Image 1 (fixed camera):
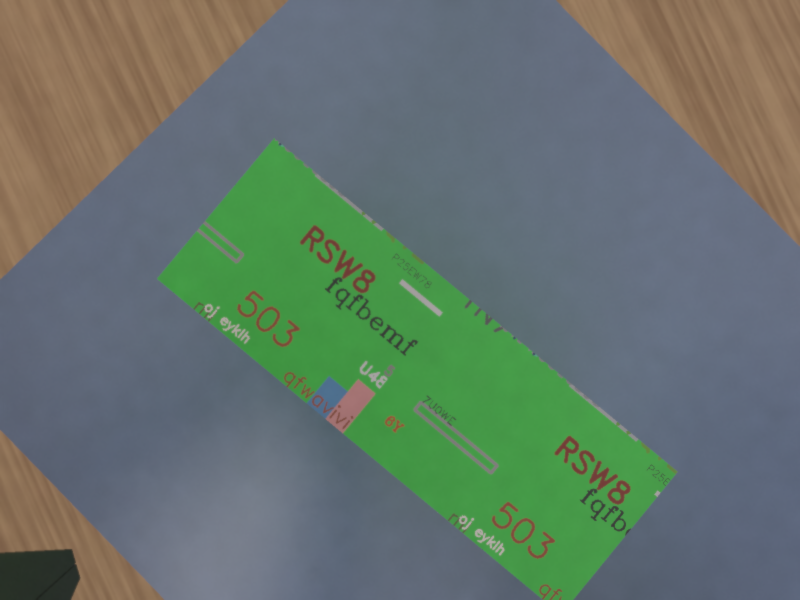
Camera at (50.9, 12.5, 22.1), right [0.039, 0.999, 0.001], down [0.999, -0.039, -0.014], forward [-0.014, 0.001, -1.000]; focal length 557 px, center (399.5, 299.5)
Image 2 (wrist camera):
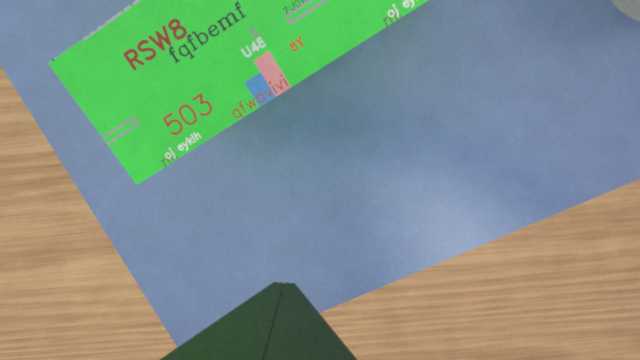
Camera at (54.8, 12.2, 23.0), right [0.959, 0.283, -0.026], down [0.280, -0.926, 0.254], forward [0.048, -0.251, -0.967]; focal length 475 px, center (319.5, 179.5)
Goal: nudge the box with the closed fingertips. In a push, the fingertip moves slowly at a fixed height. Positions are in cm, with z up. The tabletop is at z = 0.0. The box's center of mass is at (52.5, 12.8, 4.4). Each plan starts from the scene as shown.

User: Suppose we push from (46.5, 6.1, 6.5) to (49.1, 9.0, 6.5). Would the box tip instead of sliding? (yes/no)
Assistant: no

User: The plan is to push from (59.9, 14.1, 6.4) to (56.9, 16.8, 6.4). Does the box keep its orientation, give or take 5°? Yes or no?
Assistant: No
